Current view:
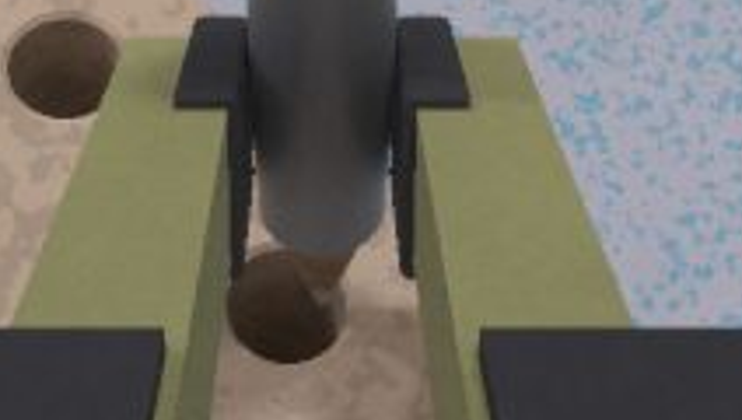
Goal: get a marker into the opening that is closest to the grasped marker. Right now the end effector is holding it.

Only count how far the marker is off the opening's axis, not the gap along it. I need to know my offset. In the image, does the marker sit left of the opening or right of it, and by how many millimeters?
Right of it, 4 mm

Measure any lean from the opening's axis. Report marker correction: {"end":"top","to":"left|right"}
{"end":"top","to":"right"}

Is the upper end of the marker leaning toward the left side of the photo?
Yes

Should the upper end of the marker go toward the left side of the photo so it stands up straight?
No

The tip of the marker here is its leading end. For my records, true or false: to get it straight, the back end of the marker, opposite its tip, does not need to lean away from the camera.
True

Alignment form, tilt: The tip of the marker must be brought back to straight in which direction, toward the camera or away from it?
The tip must be brought back 8° away from the camera.

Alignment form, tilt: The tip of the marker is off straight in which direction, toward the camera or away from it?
The tip is off straight by 8° toward the camera.
